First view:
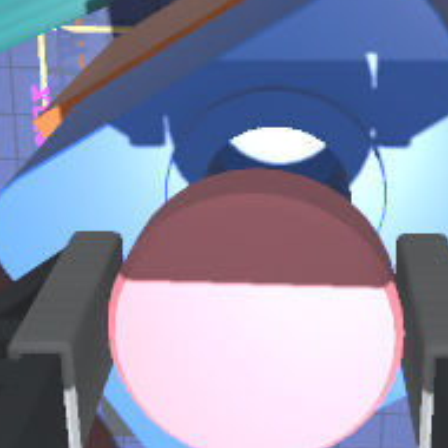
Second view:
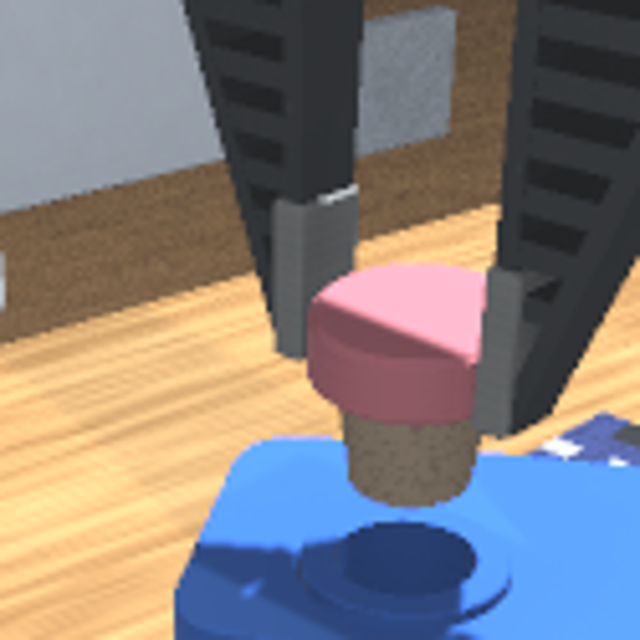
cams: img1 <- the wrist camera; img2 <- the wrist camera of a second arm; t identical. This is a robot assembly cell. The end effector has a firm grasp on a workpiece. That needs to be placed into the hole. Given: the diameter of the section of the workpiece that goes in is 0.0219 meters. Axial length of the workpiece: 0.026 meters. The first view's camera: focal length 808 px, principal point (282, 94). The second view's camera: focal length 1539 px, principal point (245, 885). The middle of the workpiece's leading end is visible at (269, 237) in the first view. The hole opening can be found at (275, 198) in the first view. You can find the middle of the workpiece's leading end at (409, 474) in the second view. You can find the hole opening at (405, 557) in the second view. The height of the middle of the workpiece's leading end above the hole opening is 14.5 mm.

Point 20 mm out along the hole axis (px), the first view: (271, 263)
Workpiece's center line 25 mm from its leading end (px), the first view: (254, 334)
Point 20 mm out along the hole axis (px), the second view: (413, 437)
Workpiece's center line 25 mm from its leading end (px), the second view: (417, 314)
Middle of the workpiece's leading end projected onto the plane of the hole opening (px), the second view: (403, 560)
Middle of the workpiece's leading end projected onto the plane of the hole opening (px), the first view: (272, 193)

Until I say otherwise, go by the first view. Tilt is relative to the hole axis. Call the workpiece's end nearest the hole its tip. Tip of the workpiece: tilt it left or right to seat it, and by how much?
Left by 2°

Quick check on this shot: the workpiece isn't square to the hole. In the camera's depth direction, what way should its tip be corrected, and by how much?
Toward the camera, 3°

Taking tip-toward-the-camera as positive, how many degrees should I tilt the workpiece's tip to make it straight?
3 degrees
